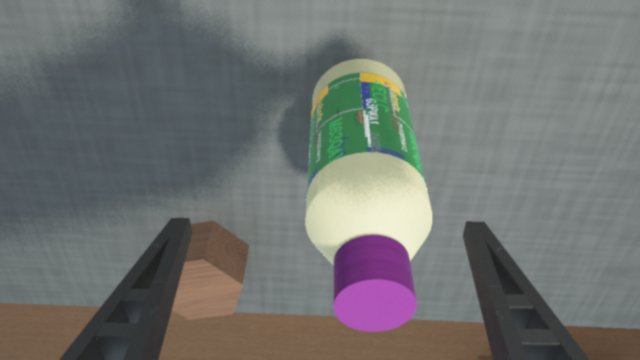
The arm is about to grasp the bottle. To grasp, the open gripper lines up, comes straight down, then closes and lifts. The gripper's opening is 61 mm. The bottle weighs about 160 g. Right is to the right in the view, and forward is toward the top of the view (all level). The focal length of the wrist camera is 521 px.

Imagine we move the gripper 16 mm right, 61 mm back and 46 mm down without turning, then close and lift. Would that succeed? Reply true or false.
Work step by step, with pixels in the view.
Open fingertips: [287, 259] and [454, 261]
Their height above the table: 116 mm
Way in: clear.
The fingers overlap it by 20 mm from their tips.
Width at the pads: 27 mm
Once gripped, the pads press on it head-on.
Weight: about 160 g
Center of mass: [364, 166], 2 mm horizontally from the middle of where it's gripped
The pads can hold that.
Answer: true

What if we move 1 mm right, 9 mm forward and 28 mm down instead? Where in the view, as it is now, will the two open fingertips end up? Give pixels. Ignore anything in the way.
[212, 122] and [453, 124]

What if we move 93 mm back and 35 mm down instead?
[247, 336] and [404, 338]
